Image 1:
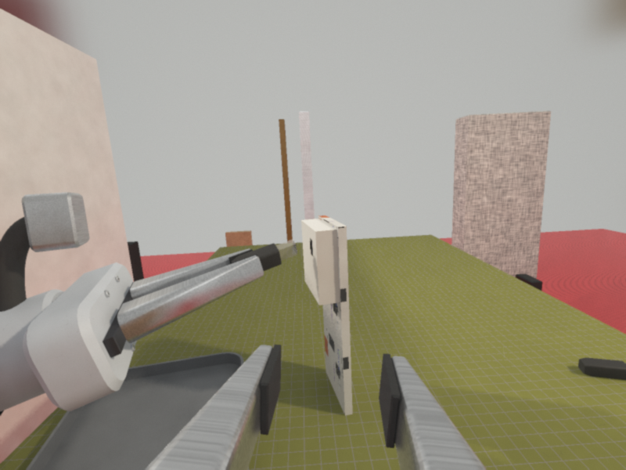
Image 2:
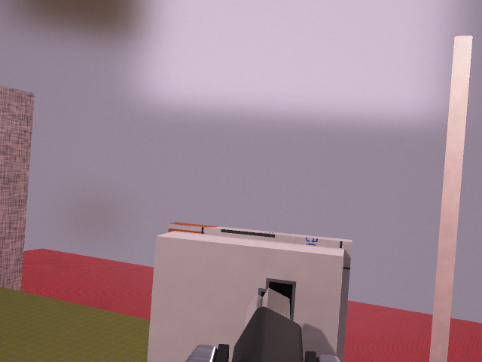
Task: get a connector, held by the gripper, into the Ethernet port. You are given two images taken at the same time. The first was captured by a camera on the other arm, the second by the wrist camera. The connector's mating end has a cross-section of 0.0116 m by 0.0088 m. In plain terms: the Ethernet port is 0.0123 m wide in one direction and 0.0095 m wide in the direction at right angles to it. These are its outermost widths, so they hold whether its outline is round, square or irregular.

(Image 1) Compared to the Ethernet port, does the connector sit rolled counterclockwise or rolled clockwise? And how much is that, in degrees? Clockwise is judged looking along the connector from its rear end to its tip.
25° clockwise

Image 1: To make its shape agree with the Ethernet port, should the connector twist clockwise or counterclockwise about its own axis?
Counterclockwise

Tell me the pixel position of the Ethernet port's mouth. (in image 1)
[311, 247]

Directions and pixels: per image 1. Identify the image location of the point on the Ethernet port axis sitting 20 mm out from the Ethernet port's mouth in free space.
[287, 249]

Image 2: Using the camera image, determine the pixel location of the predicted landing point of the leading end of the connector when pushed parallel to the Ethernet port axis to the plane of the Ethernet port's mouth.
[276, 298]

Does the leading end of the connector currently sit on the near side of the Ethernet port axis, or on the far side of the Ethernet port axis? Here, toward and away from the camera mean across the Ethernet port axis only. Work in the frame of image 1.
Far side

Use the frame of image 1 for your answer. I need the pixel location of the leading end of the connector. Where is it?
[295, 247]

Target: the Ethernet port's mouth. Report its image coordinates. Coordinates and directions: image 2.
[279, 303]

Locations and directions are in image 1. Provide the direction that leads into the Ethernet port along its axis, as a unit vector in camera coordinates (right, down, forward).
[0.98, -0.09, 0.20]

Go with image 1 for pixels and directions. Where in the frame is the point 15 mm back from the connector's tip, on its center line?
[277, 253]

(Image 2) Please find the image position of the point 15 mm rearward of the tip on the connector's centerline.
[267, 338]

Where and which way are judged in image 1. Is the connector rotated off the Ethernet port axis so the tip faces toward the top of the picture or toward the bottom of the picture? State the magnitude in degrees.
15° up

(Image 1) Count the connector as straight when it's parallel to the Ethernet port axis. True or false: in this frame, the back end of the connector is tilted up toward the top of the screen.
False

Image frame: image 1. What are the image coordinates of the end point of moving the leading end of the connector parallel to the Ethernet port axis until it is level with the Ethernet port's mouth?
[311, 245]

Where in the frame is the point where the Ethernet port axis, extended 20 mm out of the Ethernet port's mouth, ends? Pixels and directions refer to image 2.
[268, 321]

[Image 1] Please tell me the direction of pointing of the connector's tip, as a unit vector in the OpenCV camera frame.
[0.90, -0.34, 0.29]

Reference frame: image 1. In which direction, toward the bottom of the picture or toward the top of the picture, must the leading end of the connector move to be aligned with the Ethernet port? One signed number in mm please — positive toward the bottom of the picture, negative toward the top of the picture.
+1.6

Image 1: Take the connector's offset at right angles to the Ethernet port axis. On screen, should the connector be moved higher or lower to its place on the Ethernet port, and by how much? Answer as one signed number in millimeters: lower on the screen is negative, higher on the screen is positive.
-1.6 mm

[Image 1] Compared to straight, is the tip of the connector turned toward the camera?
No

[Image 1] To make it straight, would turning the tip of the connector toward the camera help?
Yes

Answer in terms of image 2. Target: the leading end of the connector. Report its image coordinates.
[269, 309]

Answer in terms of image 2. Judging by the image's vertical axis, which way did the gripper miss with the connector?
Up
